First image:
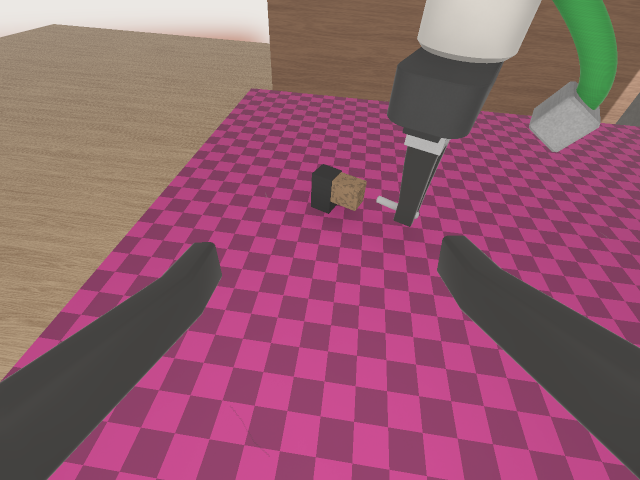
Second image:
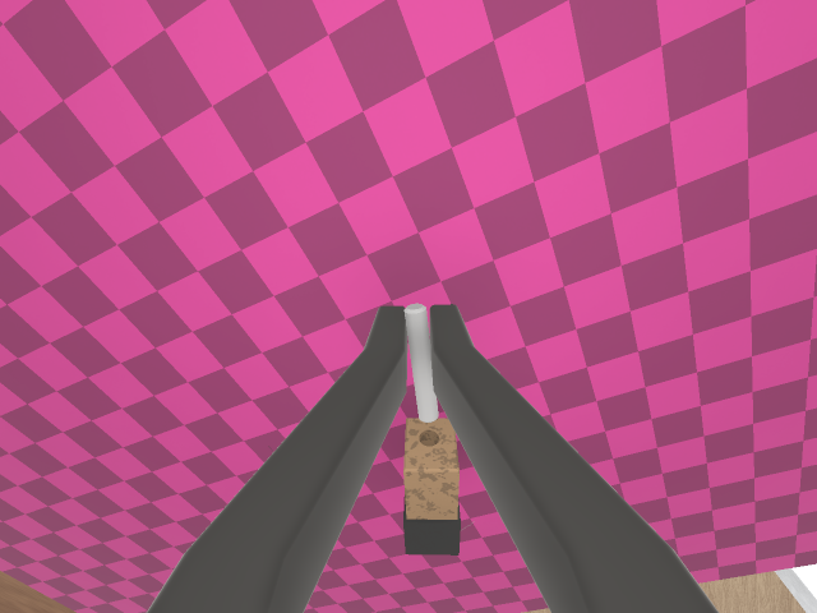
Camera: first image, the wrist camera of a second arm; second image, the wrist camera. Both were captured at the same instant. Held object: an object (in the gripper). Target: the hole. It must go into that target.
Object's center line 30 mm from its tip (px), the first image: (408, 211)
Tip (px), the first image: (377, 198)
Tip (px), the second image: (428, 418)

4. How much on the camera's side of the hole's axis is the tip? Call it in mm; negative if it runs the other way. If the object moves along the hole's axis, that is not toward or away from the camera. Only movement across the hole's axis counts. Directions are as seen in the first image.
3

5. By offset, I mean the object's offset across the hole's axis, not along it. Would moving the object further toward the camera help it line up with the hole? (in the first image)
No
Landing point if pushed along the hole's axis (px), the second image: (429, 450)
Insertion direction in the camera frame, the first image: [-0.86, -0.39, 0.32]
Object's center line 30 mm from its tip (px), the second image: (418, 335)

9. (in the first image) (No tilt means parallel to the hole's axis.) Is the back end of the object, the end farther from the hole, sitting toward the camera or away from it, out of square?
Away from it

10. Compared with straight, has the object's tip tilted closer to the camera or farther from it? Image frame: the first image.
Closer to the camera.

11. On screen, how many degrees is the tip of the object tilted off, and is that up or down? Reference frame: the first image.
2.8°, up

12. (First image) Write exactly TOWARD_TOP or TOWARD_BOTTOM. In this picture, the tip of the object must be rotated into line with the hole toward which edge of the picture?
TOWARD_BOTTOM
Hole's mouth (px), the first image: (361, 197)
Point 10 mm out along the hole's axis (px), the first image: (370, 201)
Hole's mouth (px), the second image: (429, 438)
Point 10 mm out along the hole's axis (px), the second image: (428, 417)
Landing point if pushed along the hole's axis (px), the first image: (361, 192)

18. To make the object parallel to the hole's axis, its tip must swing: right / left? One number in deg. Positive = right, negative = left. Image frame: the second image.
-5.4

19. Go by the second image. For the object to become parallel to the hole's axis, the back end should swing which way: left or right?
Right
